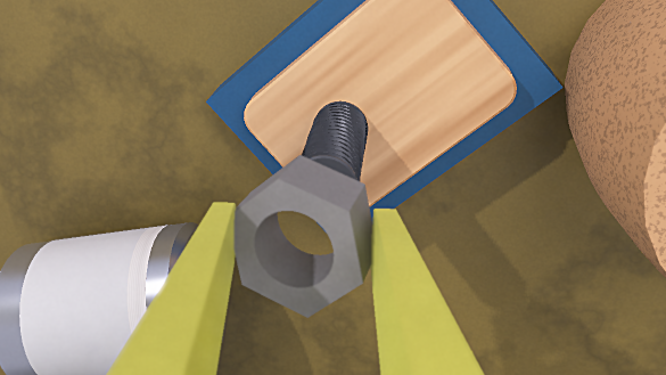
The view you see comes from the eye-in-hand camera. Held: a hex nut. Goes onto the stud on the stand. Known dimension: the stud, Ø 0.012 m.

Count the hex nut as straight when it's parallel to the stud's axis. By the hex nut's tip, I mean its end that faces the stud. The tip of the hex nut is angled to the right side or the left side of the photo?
It is angled to the right side.
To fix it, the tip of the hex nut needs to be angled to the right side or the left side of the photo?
It needs to be angled to the left side.
